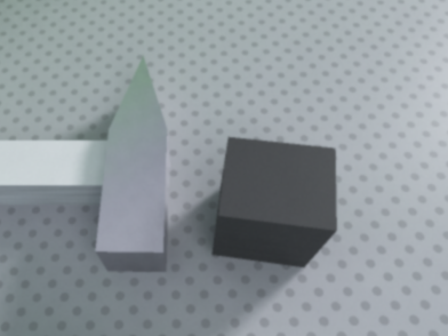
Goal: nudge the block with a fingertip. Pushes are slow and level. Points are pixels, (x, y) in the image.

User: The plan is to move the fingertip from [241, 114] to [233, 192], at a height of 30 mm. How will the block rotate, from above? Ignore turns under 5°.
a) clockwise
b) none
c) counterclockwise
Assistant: c
